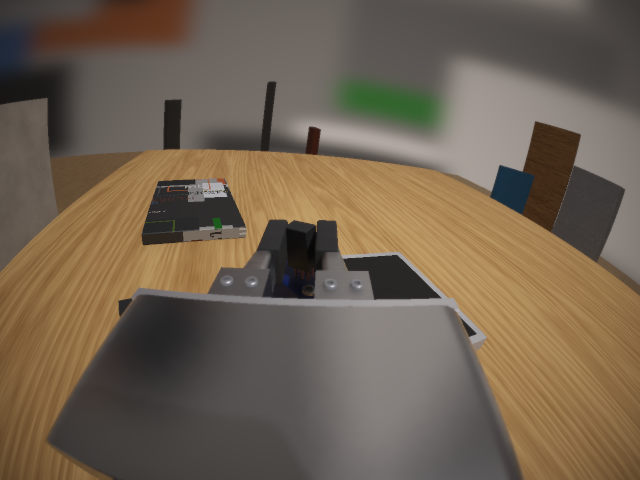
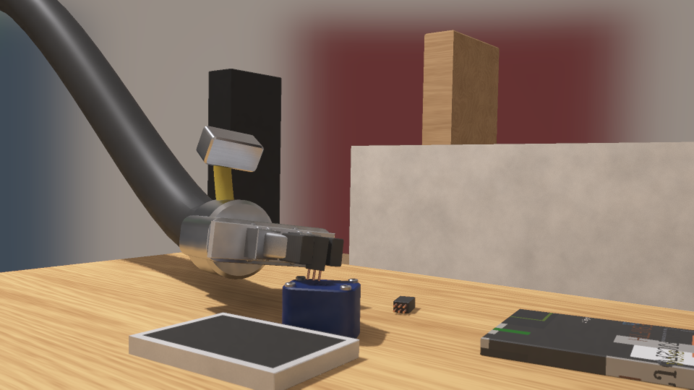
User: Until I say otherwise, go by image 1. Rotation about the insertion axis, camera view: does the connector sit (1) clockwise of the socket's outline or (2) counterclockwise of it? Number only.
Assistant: 2

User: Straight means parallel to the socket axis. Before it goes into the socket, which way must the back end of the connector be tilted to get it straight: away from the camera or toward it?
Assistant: The back end must be tilted 3° away from the camera.

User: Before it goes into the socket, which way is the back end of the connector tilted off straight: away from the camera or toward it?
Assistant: The back end is tilted 3° toward the camera.

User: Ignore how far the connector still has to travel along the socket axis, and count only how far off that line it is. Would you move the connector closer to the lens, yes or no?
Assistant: No

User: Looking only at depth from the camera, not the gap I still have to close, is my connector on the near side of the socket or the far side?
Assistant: It's on the near side.

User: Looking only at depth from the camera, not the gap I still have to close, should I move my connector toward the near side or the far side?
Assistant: Toward the far side.

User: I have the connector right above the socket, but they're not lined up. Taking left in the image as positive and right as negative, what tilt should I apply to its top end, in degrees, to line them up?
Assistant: -11°

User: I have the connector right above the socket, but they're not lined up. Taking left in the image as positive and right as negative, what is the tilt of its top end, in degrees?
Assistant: 11°

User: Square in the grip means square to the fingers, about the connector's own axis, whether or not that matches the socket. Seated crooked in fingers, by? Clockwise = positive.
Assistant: +29°

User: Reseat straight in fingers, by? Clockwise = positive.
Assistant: -29°

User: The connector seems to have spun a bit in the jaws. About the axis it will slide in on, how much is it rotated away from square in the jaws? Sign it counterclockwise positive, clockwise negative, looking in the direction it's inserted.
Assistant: -29°
